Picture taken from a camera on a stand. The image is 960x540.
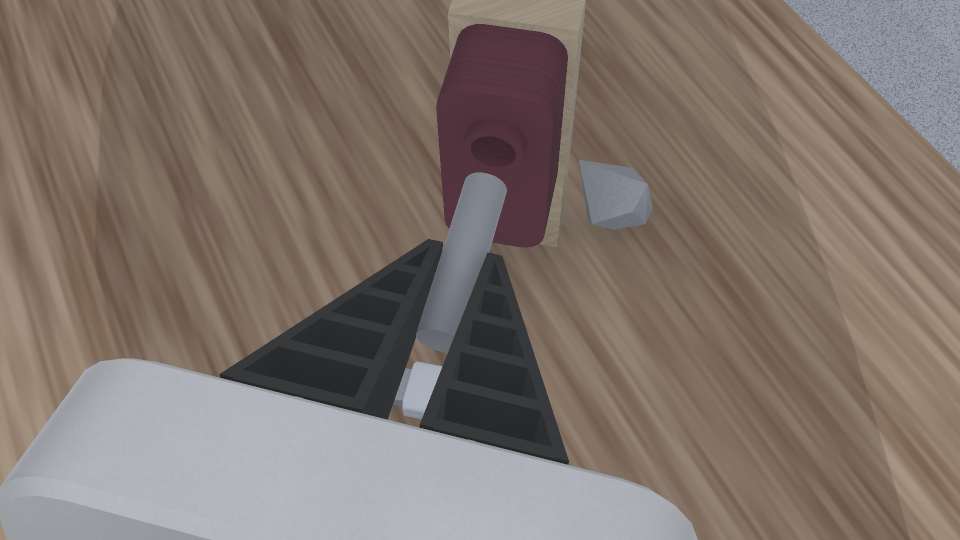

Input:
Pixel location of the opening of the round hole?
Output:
(493, 152)
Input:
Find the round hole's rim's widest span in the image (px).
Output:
46 px
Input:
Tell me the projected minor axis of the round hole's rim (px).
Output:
29 px
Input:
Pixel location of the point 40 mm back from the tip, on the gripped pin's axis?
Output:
(447, 312)
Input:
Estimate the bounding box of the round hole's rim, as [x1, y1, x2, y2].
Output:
[470, 136, 515, 167]
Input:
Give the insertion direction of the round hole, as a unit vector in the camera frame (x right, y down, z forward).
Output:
[0.21, -0.82, 0.53]
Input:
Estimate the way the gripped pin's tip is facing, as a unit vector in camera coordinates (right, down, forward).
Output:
[0.24, -0.84, 0.49]
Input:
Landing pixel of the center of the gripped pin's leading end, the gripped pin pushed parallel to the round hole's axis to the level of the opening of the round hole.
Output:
(495, 151)
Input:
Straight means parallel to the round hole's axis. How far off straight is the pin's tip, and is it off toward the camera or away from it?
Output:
2.8°, toward the camera
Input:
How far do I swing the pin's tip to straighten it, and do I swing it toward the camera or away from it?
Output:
2.8°, away from the camera
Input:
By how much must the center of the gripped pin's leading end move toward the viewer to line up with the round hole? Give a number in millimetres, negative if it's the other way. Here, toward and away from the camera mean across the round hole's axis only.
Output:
-1
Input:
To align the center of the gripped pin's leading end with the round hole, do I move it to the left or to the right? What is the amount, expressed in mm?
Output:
0 mm
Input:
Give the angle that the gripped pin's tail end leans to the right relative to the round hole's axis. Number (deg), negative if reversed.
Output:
-1.6
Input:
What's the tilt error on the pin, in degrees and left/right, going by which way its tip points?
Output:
1.6° right
